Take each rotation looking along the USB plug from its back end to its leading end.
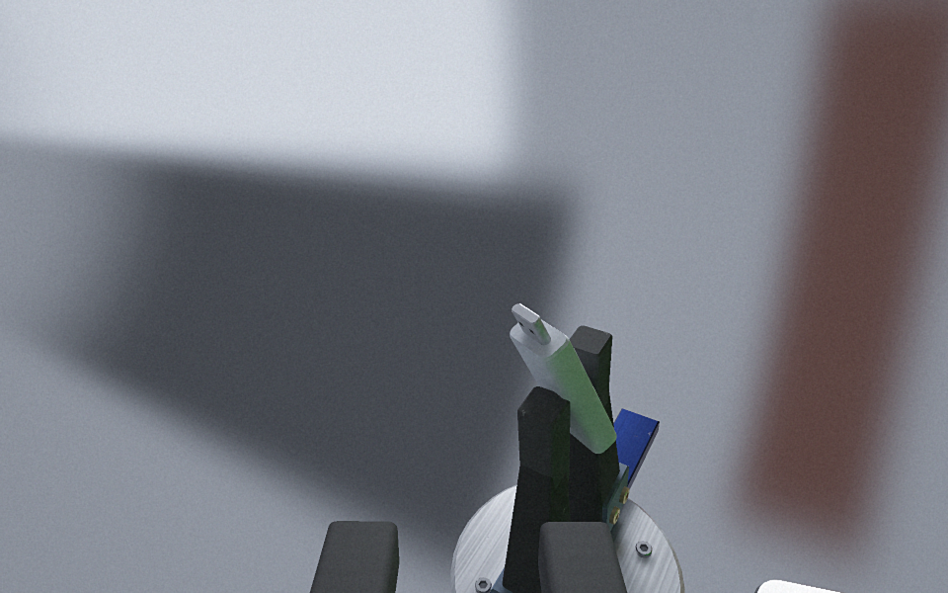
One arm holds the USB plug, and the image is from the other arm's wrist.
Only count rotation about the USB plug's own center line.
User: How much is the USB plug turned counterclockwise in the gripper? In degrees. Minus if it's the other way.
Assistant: 26.8
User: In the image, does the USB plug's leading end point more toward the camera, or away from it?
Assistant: toward
